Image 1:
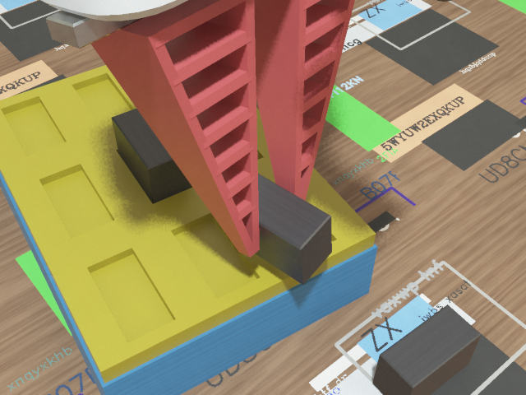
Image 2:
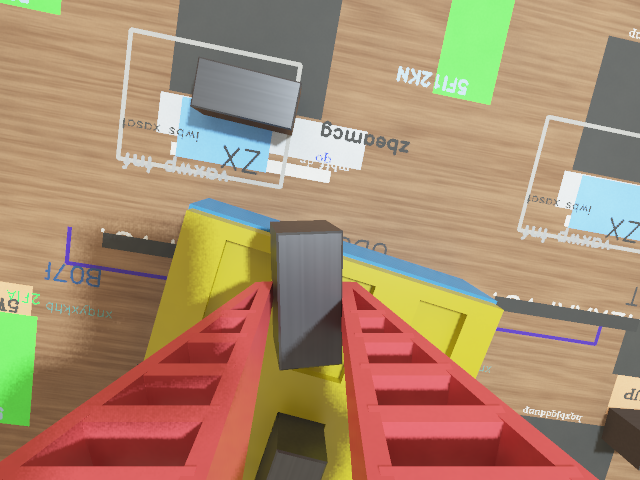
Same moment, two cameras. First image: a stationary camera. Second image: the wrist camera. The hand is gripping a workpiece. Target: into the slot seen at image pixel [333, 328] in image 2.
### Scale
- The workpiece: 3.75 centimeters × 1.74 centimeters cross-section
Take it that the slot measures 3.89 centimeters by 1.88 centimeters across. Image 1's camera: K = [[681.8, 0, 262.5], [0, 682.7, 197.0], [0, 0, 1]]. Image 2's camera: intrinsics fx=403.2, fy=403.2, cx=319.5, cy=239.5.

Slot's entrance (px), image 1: (214, 253)
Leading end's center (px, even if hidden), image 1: (277, 244)
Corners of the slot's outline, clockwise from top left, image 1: (170, 230), (211, 212), (260, 277), (217, 298)
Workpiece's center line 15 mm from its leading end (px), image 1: (274, 220)
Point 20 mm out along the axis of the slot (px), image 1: (211, 219)
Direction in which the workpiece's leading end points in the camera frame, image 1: [0.09, 0.61, 0.79]
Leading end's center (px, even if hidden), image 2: (298, 278)
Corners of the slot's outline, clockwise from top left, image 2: (325, 270), (376, 286), (340, 383), (291, 370)
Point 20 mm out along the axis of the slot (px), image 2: (339, 353)
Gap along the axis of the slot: 11.4 mm
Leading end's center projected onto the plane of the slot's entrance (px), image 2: (298, 270)
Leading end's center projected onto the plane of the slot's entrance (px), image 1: (277, 262)
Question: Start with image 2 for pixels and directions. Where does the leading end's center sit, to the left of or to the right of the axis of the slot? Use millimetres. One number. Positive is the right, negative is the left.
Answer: -8.6
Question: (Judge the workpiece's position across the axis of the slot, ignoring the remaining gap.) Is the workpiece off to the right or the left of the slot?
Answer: It's off to the left.
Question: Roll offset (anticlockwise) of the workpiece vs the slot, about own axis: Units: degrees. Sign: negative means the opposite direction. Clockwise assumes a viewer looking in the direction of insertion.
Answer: 19
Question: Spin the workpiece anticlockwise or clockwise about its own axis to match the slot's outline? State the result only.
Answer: Clockwise
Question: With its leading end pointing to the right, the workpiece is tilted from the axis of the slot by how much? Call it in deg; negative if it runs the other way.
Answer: -7
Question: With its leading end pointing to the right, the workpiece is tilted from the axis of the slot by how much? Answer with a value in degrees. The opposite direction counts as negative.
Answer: -7
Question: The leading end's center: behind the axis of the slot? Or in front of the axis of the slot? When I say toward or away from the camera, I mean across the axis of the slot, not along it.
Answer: In front
